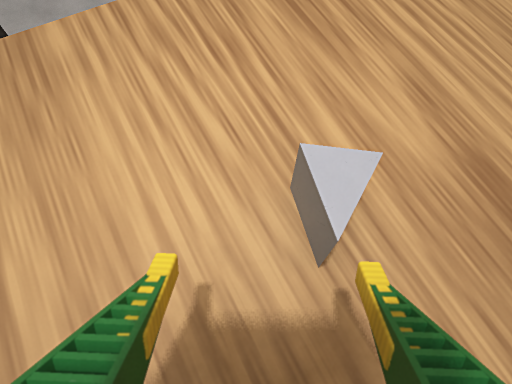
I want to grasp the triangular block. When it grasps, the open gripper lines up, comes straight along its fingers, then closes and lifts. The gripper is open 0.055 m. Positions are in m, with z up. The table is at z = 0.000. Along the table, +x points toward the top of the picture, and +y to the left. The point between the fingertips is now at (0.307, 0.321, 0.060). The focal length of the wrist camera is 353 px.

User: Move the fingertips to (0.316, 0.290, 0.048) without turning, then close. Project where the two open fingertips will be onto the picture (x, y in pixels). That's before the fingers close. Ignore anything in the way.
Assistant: (277, 248) and (434, 255)

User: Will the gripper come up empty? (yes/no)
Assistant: yes
